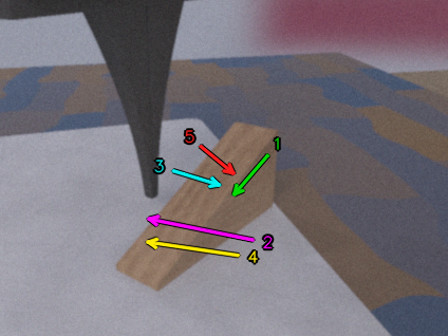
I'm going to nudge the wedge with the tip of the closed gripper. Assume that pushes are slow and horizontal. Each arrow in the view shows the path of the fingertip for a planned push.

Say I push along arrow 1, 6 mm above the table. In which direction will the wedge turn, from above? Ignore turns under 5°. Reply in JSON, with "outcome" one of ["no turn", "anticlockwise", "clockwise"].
{"outcome": "no turn"}
